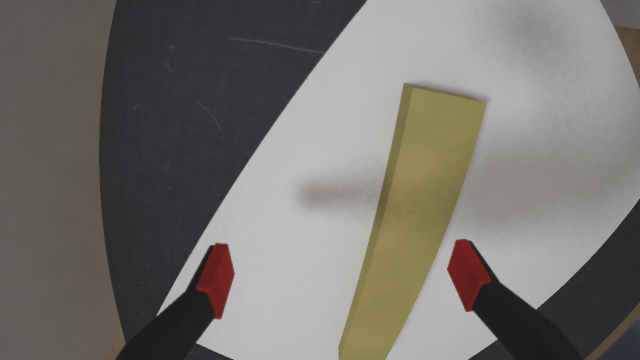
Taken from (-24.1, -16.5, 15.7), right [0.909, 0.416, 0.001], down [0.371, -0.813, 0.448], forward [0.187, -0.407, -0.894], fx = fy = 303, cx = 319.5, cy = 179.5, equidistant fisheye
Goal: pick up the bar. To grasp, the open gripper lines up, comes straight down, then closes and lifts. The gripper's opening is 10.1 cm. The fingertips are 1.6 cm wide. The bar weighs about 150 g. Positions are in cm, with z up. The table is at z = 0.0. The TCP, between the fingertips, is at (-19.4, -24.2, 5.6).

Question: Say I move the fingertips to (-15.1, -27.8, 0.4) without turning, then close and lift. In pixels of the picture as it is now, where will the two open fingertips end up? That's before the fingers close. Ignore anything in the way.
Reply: (295, 265) and (439, 260)

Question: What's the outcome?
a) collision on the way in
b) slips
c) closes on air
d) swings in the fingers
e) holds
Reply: e

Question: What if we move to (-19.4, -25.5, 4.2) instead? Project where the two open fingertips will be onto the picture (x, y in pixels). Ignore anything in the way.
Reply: (231, 258) and (426, 256)

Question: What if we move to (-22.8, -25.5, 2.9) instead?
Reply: (181, 218) and (368, 219)

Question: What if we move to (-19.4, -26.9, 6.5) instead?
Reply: (215, 306) and (422, 305)

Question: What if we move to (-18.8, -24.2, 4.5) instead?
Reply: (249, 248) and (452, 244)

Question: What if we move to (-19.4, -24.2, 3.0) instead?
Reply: (243, 225) and (434, 223)

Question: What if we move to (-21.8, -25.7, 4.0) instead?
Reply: (190, 241) and (387, 242)

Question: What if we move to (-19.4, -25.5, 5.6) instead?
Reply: (225, 277) and (434, 274)

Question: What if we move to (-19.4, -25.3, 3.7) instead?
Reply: (235, 249) and (426, 246)
